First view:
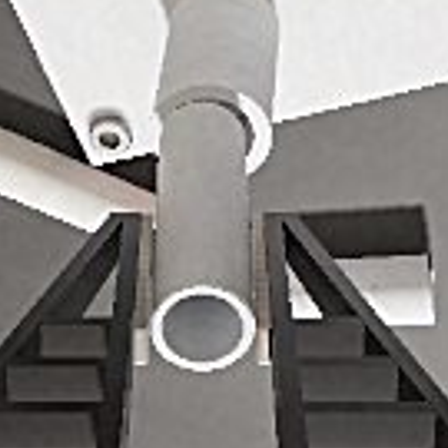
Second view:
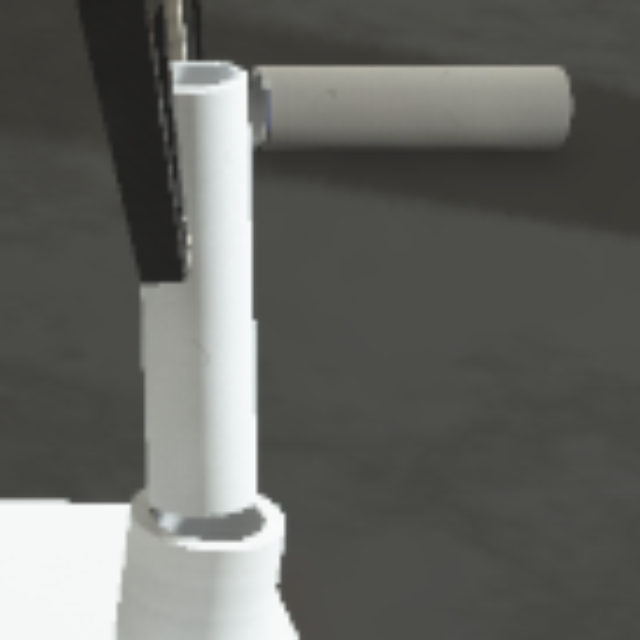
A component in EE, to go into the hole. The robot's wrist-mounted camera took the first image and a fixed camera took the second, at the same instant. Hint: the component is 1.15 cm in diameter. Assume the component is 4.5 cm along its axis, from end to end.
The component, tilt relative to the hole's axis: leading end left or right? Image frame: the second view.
right
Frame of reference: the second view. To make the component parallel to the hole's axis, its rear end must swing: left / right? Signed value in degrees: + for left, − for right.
-8.9
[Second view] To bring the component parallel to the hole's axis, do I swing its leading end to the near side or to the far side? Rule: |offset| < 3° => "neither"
far side
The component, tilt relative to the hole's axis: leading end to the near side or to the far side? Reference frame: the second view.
near side
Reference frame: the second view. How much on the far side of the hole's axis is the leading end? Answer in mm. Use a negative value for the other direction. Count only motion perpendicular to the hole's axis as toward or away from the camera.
-0.8
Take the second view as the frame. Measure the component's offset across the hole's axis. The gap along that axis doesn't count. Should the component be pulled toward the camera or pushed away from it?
pushed
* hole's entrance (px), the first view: (210, 135)
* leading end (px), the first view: (202, 140)
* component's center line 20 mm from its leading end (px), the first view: (202, 214)
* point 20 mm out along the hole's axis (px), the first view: (196, 229)
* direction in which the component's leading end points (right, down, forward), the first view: [0.00, -0.50, 0.87]
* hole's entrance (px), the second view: (207, 515)
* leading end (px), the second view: (202, 497)
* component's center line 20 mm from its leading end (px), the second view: (197, 314)
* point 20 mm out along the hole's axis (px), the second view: (231, 341)
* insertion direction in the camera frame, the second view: [-0.09, 0.86, 0.51]
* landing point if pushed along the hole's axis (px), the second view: (200, 517)
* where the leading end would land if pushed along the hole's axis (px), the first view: (203, 130)
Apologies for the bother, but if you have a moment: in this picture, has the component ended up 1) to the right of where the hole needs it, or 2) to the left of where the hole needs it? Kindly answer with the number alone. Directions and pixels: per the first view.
2
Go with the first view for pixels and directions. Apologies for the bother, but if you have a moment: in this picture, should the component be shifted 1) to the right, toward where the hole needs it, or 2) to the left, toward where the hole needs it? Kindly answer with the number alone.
1
